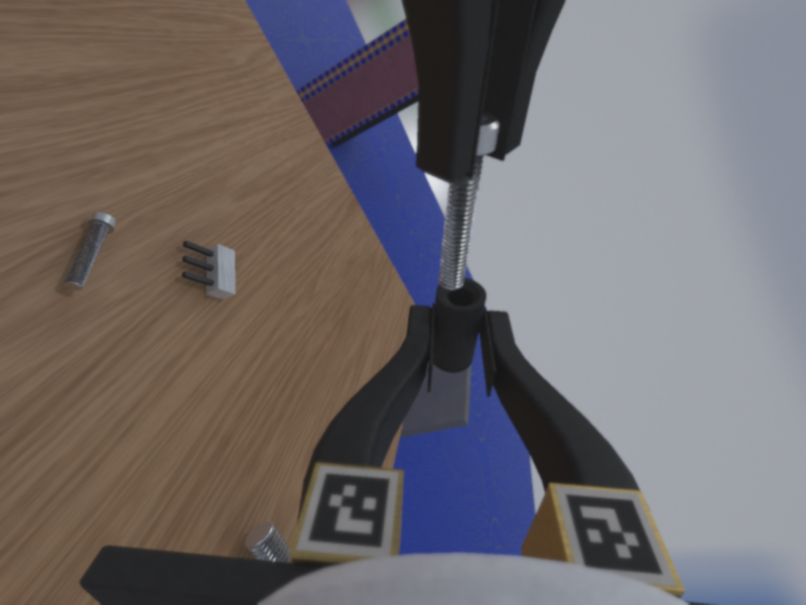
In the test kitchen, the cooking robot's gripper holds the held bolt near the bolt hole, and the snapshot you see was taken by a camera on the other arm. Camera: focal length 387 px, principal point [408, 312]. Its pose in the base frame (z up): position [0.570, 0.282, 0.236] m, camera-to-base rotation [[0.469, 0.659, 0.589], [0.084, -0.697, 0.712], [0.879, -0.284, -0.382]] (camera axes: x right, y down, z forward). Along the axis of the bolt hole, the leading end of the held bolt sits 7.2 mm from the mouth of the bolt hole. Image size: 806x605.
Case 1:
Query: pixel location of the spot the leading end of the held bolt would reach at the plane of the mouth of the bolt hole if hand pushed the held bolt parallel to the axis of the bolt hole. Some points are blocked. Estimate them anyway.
[448, 299]
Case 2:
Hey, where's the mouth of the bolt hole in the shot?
[461, 293]
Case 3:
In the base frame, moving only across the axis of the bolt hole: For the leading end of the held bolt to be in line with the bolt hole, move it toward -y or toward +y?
+y
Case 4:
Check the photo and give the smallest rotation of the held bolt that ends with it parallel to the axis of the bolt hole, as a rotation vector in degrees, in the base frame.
[0, 0, 0]
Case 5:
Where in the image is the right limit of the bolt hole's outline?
[475, 294]
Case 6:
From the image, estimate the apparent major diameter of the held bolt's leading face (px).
24 px
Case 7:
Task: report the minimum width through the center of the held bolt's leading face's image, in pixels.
15 px
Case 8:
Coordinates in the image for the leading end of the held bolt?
[451, 282]
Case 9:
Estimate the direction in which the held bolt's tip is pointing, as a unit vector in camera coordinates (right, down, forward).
[-0.02, 0.71, 0.70]
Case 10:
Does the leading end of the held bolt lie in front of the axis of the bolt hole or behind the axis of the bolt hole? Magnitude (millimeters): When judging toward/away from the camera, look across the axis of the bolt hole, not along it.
in front, 3.9 mm
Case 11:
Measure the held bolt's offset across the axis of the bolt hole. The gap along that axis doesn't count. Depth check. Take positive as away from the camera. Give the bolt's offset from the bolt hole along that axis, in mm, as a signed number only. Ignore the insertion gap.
-3.9
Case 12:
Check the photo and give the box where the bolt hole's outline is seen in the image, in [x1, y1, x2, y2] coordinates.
[447, 284, 475, 302]
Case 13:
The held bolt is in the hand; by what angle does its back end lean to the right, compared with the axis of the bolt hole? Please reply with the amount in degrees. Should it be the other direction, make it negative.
0
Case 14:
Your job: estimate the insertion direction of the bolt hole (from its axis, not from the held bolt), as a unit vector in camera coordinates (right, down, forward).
[-0.02, 0.71, 0.70]
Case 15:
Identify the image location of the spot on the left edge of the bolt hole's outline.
[447, 291]
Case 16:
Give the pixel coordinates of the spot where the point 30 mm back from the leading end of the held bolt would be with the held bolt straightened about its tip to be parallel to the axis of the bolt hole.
[462, 193]
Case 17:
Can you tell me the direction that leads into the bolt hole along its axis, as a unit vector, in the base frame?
[0.87, 0.00, -0.49]
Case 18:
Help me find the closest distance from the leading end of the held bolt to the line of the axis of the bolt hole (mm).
5.4 mm
